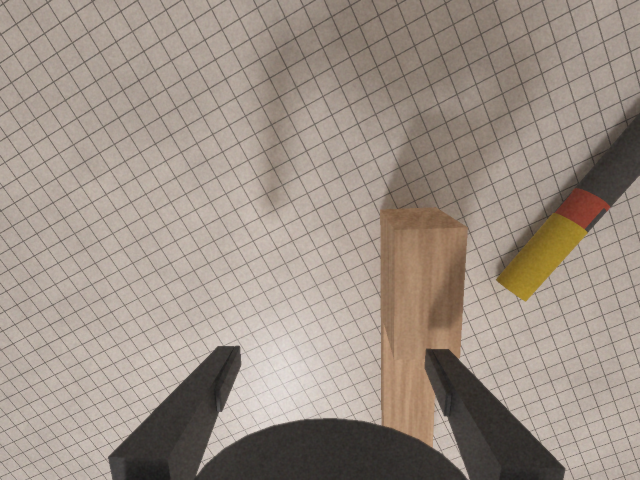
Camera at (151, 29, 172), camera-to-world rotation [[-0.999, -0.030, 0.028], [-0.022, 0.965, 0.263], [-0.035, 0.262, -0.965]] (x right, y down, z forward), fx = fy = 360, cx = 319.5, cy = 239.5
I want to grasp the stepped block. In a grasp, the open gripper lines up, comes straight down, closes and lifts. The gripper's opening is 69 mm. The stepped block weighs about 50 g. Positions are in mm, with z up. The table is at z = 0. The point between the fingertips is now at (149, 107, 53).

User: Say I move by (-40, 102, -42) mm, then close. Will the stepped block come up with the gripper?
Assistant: No.
